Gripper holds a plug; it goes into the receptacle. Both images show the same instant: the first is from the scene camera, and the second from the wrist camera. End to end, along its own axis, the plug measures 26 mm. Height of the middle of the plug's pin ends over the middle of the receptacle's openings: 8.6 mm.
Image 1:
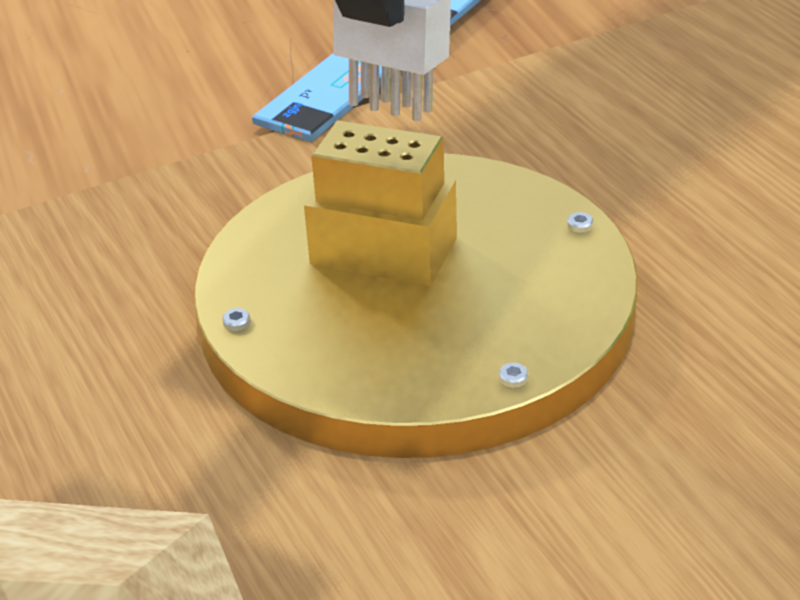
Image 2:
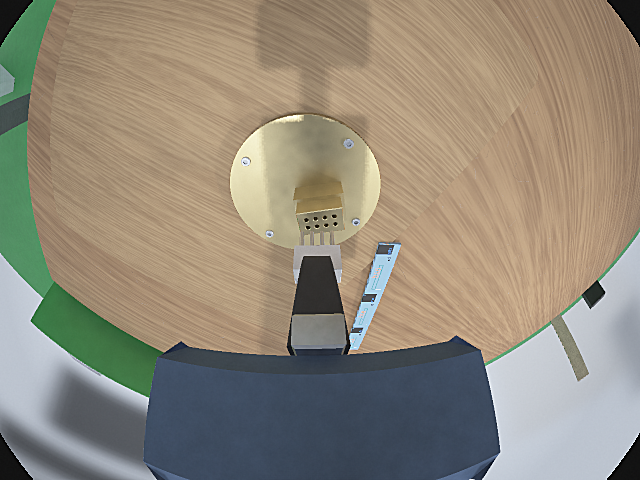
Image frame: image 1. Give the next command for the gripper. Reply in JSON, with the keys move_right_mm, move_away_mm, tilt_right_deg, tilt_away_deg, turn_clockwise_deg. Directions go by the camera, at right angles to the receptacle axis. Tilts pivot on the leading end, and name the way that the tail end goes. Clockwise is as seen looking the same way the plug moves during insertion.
{"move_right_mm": -3.2, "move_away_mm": -0.9, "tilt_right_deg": -4, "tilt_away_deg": -7, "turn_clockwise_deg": -8}
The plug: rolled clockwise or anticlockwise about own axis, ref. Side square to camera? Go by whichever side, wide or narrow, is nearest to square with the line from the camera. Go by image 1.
clockwise
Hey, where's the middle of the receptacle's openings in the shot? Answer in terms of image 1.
[377, 144]
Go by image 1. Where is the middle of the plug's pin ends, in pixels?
[390, 107]
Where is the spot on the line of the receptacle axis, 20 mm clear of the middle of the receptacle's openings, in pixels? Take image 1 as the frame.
[372, 63]
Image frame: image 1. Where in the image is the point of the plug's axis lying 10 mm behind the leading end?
[391, 63]
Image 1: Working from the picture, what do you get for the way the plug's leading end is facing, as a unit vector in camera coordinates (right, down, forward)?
[-0.02, 0.86, 0.52]
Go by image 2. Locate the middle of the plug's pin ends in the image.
[316, 235]
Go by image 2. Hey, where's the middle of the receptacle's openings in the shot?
[321, 222]
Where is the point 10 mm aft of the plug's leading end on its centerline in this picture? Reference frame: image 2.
[317, 250]
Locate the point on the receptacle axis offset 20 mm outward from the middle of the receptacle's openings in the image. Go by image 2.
[321, 246]
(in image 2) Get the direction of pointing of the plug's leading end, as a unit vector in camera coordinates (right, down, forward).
[-0.02, -0.73, 0.68]
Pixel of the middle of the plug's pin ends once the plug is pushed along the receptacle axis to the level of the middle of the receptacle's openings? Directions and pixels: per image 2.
[316, 226]
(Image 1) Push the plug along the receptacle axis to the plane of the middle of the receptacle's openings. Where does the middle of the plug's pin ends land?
[392, 141]
